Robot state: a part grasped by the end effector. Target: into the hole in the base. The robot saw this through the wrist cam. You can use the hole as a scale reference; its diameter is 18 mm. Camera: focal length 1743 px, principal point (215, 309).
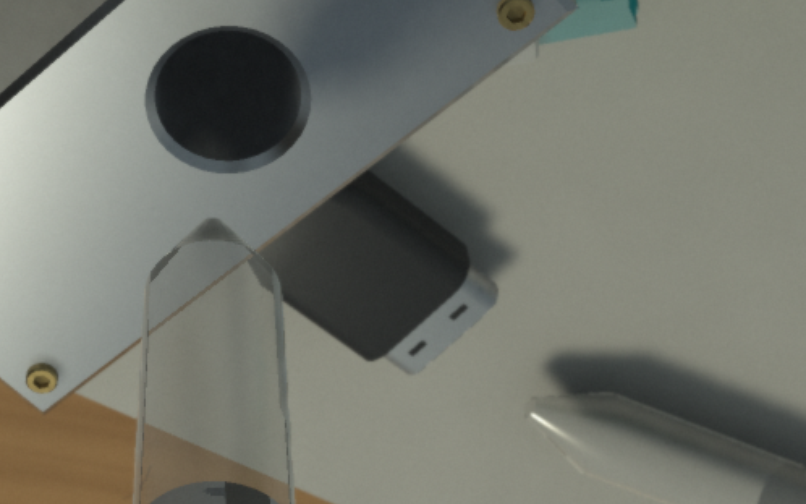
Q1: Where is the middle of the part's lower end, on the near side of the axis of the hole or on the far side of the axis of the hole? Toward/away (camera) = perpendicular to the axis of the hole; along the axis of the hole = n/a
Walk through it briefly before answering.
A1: Tip at (212, 231), hole at (228, 101)
Gap along the axis ≈ 19.1 mm
Pushed straight in, it lands at (212, 148)
Its miss has a component of 46.7 px to the far side
Scale that way ≈ 7.17 px/mm
Offset = 46.7 / 7.17 = 6.5 mm
Answer: far side
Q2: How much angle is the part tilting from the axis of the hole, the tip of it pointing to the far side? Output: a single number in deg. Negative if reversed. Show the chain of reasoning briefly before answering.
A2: If it were straight, the part would be seen about 32° from end-on
It's seen about 32° from end-on
Its tail end leans 32 - 32 = 0°
Answer: 0
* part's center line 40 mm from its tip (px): (213, 455)
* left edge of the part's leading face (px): (196, 231)
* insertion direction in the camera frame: [0.00, -0.57, 0.82]
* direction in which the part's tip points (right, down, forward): [0.00, -0.57, 0.82]
